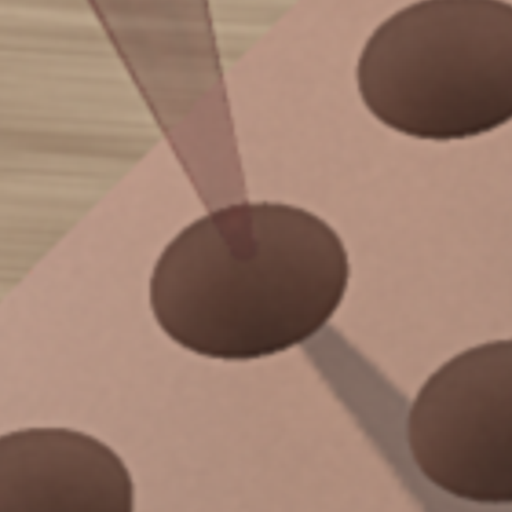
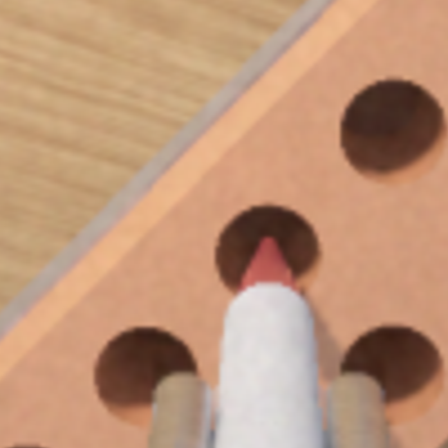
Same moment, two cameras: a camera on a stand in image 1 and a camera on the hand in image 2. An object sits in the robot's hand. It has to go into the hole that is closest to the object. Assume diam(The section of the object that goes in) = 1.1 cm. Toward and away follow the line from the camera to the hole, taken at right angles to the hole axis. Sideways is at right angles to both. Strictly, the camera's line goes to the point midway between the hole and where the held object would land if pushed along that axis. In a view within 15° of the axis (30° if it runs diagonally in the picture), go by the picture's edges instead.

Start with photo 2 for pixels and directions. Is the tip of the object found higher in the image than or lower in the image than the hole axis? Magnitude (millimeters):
Higher, 2.4 mm

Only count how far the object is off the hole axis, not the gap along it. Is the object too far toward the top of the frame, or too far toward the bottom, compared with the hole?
Too far toward the top

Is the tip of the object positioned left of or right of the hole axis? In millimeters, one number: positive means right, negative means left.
0.1

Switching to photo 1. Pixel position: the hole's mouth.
(249, 280)

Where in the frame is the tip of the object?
(245, 251)

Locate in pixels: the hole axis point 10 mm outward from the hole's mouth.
(222, 210)

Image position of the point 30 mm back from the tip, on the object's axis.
(161, 29)

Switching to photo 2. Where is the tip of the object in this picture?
(268, 243)

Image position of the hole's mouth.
(268, 256)

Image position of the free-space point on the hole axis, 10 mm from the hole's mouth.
(268, 272)

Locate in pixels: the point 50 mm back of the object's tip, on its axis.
(268, 332)

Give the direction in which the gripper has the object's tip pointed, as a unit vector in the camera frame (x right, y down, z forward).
[0.00, -0.19, 0.98]

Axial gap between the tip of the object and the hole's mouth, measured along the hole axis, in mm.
1.0 mm

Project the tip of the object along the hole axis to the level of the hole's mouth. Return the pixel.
(268, 242)

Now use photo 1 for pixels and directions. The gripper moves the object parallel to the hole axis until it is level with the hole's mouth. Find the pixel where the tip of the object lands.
(247, 258)
